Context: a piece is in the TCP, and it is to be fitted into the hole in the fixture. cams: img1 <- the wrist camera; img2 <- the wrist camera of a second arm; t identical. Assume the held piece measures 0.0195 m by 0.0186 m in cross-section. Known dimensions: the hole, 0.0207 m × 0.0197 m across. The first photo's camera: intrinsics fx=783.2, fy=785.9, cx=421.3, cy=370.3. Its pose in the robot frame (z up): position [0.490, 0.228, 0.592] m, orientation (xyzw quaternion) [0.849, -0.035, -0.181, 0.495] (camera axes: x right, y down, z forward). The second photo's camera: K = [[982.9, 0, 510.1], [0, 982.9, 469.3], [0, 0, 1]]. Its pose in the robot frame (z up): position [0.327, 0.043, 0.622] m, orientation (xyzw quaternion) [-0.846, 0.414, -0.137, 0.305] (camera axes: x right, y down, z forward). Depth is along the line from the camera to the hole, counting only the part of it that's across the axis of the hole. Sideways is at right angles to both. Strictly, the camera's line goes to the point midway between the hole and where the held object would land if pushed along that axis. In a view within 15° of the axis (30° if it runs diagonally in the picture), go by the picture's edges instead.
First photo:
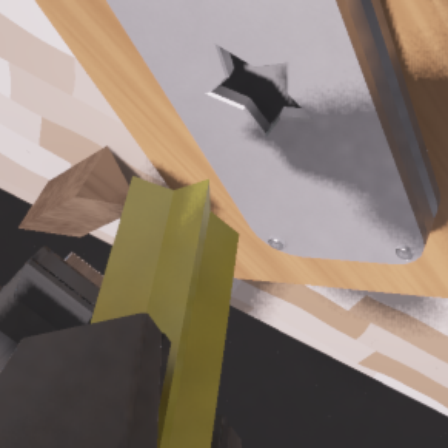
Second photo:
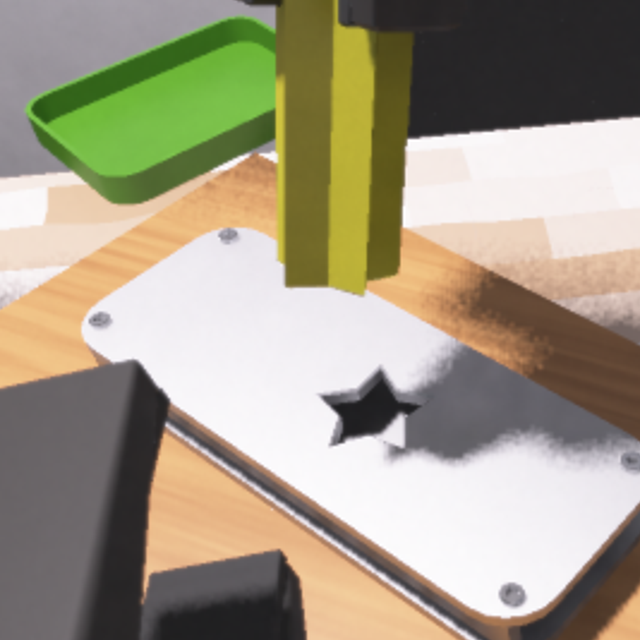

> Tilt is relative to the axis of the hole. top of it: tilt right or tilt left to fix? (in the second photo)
left
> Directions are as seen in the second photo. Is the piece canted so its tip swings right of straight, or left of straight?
Left
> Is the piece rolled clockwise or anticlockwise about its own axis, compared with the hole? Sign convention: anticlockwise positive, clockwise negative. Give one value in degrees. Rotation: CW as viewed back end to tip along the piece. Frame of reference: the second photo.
0
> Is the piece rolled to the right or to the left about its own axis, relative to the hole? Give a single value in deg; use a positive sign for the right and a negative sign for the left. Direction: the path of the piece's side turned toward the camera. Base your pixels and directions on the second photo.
0
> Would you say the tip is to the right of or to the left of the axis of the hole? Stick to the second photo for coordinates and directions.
Left
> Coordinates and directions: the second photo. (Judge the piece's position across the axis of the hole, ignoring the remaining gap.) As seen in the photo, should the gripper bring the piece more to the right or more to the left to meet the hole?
It should bring it more to the right.
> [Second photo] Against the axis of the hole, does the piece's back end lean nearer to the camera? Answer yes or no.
No
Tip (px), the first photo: (179, 215)
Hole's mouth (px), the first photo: (258, 93)
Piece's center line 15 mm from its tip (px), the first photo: (166, 277)
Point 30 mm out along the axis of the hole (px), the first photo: (193, 216)
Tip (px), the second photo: (334, 276)
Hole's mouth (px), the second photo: (373, 409)
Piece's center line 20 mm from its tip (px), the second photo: (337, 145)
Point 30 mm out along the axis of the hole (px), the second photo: (348, 279)
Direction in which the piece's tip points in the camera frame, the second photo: [-0.11, 0.86, 0.49]
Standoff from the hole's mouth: 31 mm
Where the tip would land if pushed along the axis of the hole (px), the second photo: (361, 411)
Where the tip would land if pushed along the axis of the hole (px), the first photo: (247, 88)
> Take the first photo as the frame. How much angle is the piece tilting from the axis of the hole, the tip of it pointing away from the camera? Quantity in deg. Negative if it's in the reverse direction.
+20
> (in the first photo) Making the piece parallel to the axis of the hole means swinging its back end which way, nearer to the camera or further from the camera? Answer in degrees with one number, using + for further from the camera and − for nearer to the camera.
+20
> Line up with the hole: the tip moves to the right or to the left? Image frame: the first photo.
Right
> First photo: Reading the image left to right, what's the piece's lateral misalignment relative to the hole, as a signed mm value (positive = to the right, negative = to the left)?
-2 mm
